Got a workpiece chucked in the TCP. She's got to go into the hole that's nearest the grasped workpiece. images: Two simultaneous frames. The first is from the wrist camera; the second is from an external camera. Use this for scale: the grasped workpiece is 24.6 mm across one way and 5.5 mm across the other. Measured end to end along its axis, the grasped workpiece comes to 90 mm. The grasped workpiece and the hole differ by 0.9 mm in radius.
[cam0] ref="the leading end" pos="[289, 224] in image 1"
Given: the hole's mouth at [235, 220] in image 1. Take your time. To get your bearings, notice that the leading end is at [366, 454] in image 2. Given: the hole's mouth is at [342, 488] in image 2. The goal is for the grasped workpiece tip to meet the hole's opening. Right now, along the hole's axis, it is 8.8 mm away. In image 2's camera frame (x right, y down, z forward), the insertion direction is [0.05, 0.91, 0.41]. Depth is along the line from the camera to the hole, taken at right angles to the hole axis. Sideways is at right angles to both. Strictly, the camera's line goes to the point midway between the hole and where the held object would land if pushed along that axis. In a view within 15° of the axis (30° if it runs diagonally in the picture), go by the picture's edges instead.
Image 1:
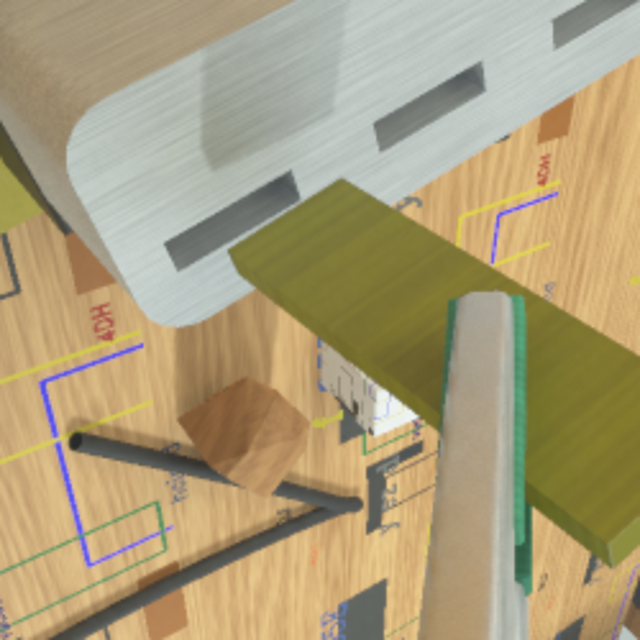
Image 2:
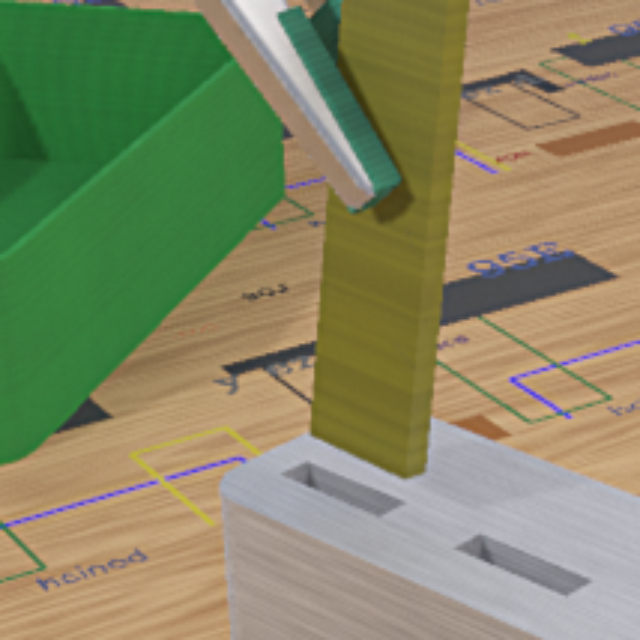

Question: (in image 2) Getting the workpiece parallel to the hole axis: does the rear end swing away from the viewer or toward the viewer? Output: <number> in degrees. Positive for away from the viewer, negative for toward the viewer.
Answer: -3
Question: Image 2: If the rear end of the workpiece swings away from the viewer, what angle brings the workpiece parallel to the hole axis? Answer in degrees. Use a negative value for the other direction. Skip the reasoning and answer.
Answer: -3
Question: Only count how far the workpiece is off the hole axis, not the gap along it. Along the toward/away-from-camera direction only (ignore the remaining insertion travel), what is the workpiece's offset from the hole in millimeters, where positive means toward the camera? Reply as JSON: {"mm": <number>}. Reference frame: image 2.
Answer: {"mm": 4.2}
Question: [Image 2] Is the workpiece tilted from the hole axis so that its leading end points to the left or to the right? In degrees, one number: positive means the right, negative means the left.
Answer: -7
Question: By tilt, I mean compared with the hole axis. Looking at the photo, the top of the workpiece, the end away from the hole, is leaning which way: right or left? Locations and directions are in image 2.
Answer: right
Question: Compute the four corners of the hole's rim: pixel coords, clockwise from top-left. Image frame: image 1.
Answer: [163, 243], [291, 169], [301, 199], [177, 272]
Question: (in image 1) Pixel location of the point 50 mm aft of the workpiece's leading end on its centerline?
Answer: [472, 349]
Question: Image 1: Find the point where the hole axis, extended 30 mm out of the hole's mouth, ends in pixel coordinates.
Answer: [327, 309]
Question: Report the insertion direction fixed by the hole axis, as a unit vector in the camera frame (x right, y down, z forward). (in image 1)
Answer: [-0.63, -0.57, 0.53]
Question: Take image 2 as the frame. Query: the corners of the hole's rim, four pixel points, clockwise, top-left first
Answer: [279, 474], [307, 460], [407, 502], [379, 517]
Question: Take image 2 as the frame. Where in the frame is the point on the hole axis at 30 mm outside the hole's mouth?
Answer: [334, 340]
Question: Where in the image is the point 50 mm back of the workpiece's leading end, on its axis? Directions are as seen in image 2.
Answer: [388, 193]
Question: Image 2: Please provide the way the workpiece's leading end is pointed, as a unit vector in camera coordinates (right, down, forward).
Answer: [-0.07, 0.93, 0.36]
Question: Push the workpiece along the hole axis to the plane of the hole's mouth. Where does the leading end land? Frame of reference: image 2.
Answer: [368, 497]
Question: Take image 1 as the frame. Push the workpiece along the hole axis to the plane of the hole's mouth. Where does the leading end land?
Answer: [264, 201]
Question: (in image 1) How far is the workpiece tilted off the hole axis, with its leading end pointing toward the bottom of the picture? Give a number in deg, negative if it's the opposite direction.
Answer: 5
